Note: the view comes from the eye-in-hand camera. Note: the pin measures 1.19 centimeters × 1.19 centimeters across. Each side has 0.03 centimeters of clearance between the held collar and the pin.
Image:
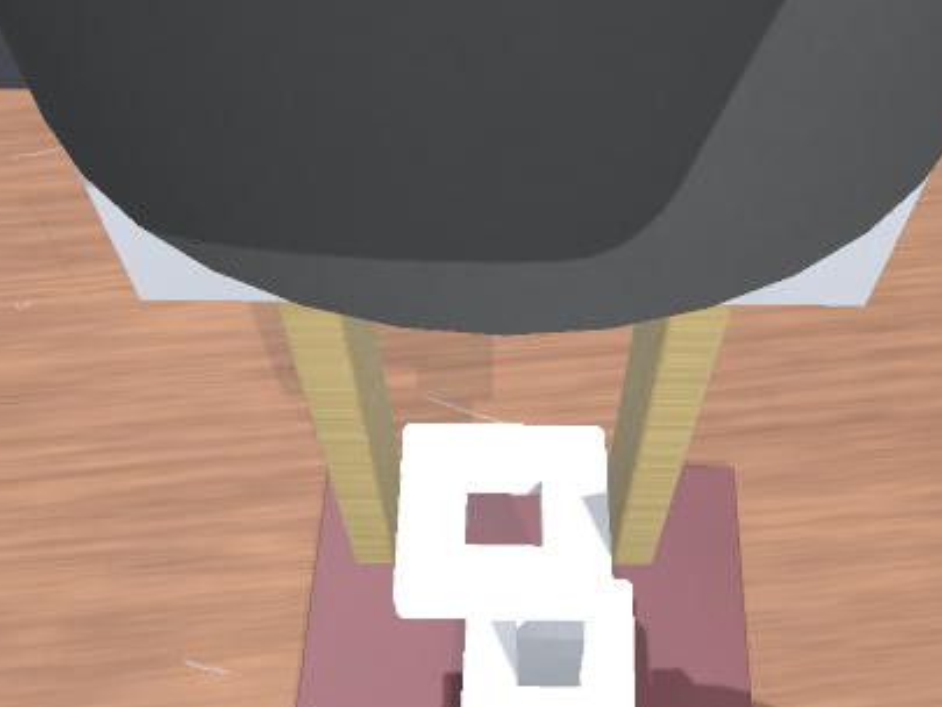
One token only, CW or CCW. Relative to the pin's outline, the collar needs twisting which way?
CW
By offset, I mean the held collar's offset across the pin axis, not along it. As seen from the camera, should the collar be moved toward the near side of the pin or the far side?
near
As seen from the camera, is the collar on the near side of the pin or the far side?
far
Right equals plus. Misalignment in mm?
-8.0 mm
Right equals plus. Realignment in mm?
8.0 mm
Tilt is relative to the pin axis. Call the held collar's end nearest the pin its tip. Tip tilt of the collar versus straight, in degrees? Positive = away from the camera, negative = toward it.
-2.9°
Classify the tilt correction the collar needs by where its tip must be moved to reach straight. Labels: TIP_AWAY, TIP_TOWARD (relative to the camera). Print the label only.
TIP_AWAY
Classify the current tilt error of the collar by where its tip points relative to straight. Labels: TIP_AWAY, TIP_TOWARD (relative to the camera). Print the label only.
TIP_TOWARD
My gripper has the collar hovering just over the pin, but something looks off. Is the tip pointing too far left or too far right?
Too far left.
